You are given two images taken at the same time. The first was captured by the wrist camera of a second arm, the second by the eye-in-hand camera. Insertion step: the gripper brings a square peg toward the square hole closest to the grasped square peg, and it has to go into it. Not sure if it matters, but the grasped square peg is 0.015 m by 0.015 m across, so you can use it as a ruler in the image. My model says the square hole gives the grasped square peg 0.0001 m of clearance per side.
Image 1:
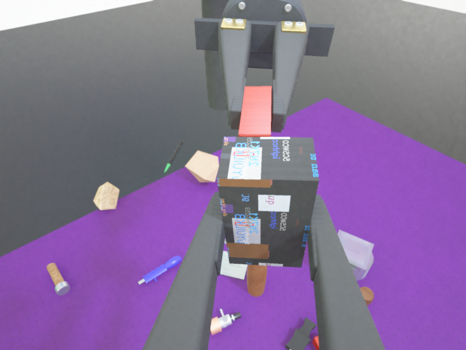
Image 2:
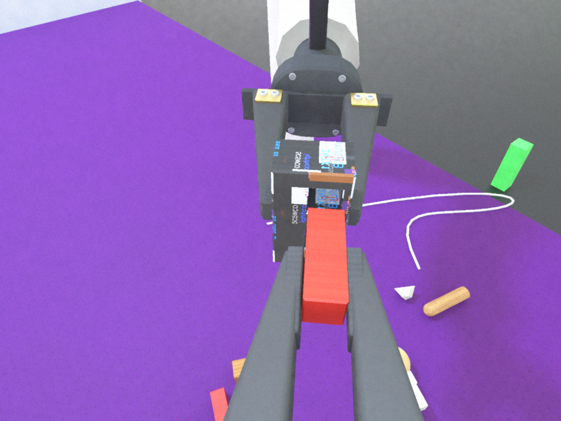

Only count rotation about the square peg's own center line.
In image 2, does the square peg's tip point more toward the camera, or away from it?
Away

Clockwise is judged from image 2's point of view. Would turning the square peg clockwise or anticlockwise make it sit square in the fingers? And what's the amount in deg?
Anticlockwise, 4.4 degrees
